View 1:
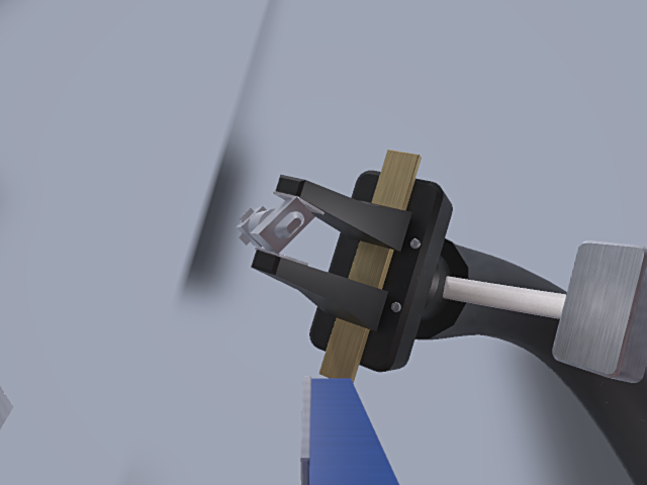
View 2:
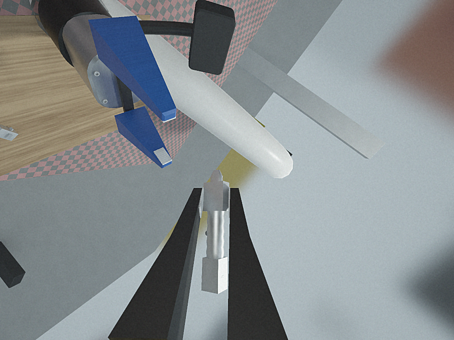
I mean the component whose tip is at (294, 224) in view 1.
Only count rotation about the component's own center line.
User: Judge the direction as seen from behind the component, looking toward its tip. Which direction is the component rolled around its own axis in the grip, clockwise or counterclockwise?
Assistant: counterclockwise
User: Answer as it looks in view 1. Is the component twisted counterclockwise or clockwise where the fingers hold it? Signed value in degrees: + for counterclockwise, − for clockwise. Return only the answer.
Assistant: -28
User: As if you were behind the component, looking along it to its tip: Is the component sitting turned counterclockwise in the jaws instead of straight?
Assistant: yes
